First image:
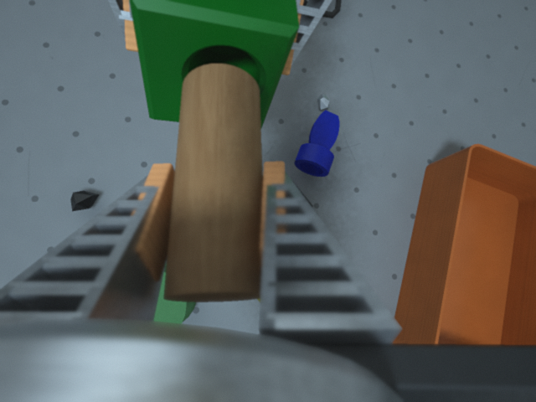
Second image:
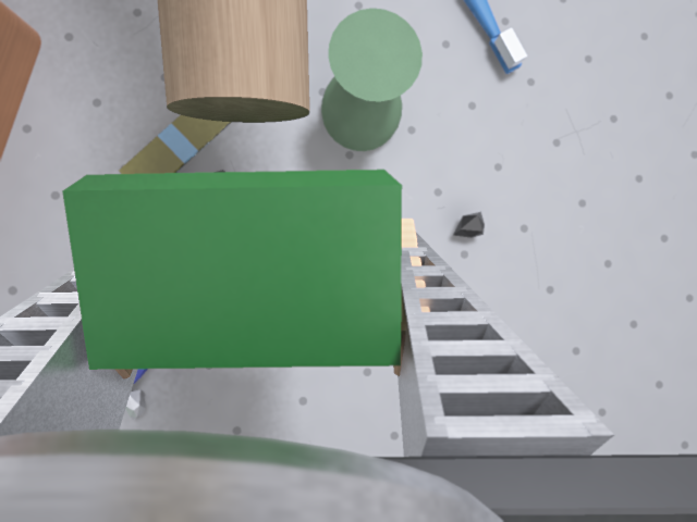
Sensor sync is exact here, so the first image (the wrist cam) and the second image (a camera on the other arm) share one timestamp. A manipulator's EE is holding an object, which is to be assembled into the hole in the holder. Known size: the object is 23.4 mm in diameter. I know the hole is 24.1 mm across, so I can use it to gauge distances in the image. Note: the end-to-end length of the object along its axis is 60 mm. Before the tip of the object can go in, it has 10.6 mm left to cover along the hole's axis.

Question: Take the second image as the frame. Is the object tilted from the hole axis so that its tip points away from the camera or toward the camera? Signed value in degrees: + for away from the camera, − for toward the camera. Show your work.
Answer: Tip at [241, 111]
10 mm back along its center line: [238, 48]
If it were straight, that would be at [237, 48]
The difference has a component of 0.0 px away from the camera
At about 2.02 px/mm, that's 0.0 / 2.02 = 0.0 mm
Its back end leans asin(0.0 / 10) = 0° that way
Answer: 0
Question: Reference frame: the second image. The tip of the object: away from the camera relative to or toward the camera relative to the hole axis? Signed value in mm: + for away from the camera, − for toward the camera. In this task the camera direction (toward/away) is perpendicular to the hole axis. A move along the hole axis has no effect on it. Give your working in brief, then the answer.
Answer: The second image: tip at [241, 111], hole at [245, 175]
The first image: tip at [221, 93], hole at [224, 80]
Let g be the gap along the axis, d the offset away from the second image's camera, and s the offset to the right in the second image
s ≈ 0.1 mm
In the second image it looks 10.7 mm out along the axis: 1.0 g - 0.03 d = 10.7
In the first image it looks 3.9 mm out along the axis: 0.72 g + 0.69 d + 0.11 s = 3.9
Solving: g = 10.5 mm, d = -5.4 mm
Answer: -5.4
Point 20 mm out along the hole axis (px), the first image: [224, 130]
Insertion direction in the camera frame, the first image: [-0.05, -0.92, 0.38]
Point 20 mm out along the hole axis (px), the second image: [237, 62]
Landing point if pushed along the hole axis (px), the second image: [245, 175]
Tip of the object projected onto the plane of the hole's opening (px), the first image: [222, 67]
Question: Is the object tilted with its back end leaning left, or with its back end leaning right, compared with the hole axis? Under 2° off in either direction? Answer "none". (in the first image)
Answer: none
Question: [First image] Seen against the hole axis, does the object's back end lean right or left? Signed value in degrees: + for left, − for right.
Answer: 1
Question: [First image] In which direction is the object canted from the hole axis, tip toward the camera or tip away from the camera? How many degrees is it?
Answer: 0°
